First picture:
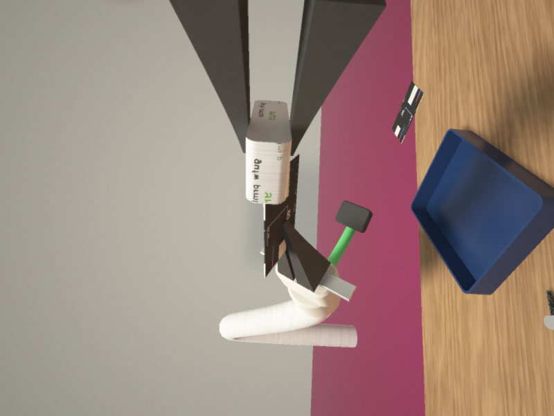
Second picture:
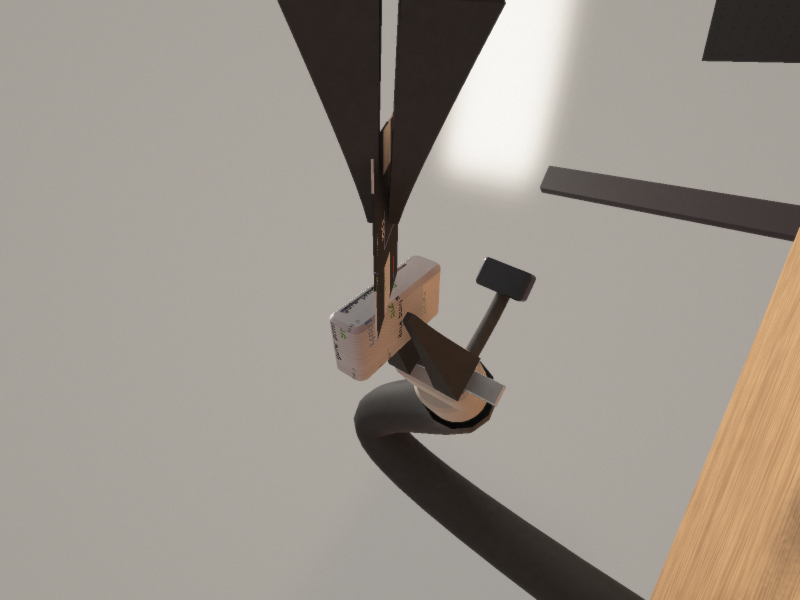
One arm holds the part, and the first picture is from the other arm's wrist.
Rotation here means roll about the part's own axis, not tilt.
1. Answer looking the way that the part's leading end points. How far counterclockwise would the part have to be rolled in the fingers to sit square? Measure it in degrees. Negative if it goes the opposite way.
10
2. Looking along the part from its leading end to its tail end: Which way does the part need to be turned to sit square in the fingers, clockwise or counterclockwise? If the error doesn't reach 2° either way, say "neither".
clockwise
